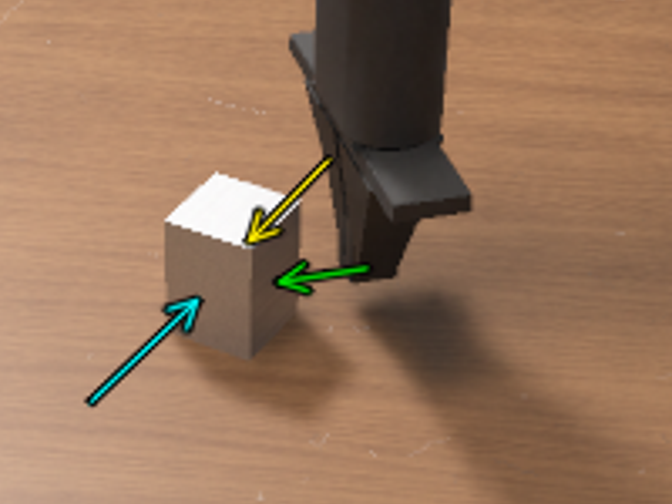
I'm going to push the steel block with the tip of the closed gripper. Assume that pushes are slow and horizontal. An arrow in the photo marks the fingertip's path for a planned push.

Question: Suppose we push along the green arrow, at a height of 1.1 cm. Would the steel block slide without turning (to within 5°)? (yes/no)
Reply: yes
